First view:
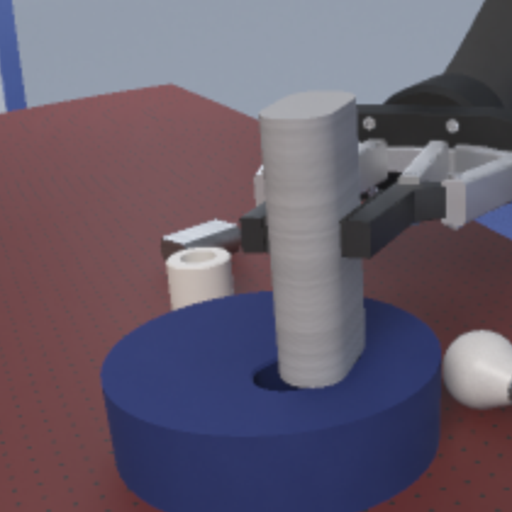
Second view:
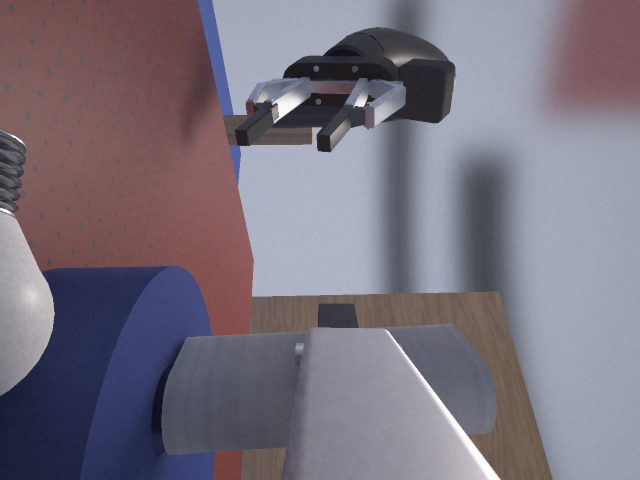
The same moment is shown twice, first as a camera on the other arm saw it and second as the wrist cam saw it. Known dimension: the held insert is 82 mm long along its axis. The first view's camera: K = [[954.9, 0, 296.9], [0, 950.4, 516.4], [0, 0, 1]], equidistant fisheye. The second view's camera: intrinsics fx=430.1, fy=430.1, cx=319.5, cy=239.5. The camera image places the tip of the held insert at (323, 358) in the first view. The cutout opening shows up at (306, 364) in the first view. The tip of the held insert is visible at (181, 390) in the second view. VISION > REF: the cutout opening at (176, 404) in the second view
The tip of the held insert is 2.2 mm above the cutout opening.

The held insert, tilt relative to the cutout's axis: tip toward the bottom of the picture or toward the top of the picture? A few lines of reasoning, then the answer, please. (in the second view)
Tip at (181, 390)
50 mm back along its center line: (357, 379)
If it were straight, that would be at (358, 385)
The difference has a component of 5.3 px toward the top of the picture
At about 3.66 px/mm, that's 5.3 / 3.66 = 1.4 mm
Its tail end leans asin(1.4 / 50) = 2° that way, so its tip points toward the bottom of the picture
Answer: down

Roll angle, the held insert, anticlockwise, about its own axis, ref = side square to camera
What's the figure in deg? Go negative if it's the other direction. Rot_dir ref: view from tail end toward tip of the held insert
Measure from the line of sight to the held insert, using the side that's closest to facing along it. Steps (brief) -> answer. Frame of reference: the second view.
Across its tip, its midline runs from (177, 356) to (185, 422)
Square to the camera, that would run from (183, 351) to (179, 430)
So it's rolled about 33° anticlockwise
Answer: 33

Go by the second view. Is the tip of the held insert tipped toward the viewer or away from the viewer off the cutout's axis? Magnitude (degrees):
1 deg toward

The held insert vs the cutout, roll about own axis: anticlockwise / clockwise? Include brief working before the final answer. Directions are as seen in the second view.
Across its tip, its midline runs from (177, 356) to (185, 422)
Matched to the cutout, that would run from (181, 351) to (181, 429)
So it's rolled about 23° anticlockwise
Answer: anticlockwise

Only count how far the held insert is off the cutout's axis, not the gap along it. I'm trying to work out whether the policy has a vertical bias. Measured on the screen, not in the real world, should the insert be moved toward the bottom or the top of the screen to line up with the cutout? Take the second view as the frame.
Bottom

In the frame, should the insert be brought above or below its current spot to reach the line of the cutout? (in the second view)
Below

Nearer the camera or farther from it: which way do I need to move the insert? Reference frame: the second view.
Farther from it.

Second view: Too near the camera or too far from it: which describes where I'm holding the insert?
Too near the camera.
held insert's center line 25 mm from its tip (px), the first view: (319, 286)
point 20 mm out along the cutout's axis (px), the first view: (302, 306)
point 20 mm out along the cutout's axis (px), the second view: (246, 402)
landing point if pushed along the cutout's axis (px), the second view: (173, 390)
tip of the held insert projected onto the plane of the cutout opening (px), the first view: (323, 364)
